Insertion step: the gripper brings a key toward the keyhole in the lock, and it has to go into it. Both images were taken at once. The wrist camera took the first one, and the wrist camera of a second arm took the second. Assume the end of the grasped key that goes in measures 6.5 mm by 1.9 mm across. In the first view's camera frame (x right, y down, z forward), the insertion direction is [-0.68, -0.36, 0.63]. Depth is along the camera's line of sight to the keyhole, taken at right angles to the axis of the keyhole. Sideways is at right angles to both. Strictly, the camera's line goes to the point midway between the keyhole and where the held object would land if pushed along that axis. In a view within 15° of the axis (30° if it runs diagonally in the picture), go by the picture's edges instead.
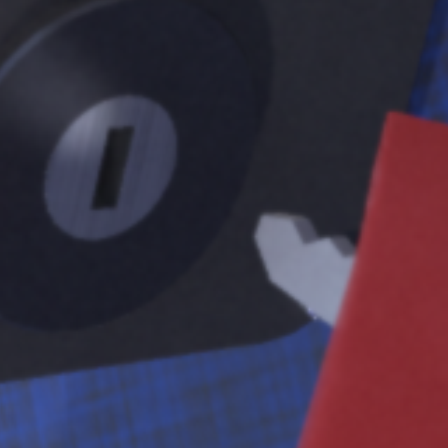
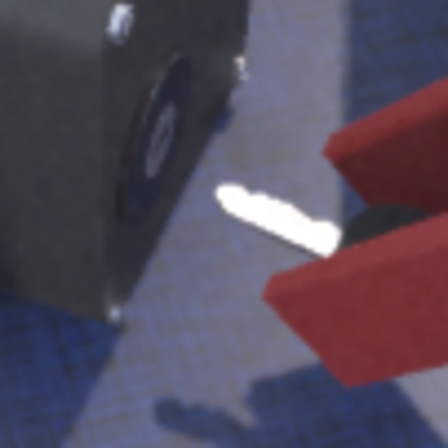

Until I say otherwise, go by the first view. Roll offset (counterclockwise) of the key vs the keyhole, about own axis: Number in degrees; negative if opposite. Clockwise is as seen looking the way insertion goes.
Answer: -2

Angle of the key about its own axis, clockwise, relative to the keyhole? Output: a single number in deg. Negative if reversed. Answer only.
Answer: +2

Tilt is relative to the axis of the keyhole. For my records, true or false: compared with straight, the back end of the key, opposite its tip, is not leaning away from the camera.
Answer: False

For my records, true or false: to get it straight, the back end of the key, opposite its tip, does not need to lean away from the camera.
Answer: True

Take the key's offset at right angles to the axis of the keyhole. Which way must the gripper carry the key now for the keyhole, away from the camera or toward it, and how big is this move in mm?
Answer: Toward the camera, 7 mm.
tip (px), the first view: [267, 224]
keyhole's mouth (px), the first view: [112, 168]
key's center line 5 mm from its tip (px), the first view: [308, 255]
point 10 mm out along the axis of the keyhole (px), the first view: [186, 219]
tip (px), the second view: [218, 193]
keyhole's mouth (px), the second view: [160, 141]
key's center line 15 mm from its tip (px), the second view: [298, 228]
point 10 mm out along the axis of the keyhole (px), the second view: [215, 159]
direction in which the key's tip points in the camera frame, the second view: [-0.89, -0.44, 0.13]
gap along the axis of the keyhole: 11 mm
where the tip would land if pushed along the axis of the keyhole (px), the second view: [158, 173]
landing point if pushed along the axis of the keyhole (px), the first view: [184, 169]
